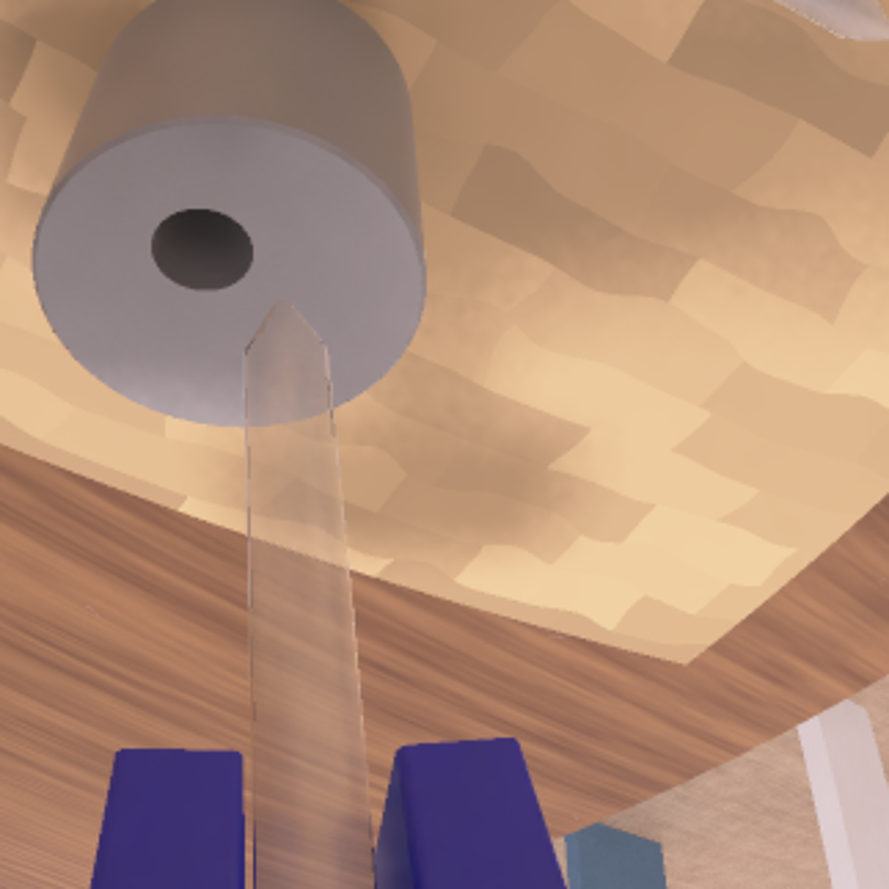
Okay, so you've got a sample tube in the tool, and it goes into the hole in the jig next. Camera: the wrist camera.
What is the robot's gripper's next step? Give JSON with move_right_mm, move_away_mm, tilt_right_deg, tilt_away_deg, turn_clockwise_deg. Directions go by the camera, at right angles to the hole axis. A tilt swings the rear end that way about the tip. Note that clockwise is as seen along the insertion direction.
{"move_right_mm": -10.0, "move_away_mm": 5.4, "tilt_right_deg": -6, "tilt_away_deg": -1, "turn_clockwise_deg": 0}
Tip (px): (282, 307)
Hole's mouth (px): (202, 250)
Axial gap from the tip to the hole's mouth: 15 mm
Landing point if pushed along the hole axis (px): (289, 226)
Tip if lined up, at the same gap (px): (187, 331)
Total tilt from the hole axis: 6 degrees
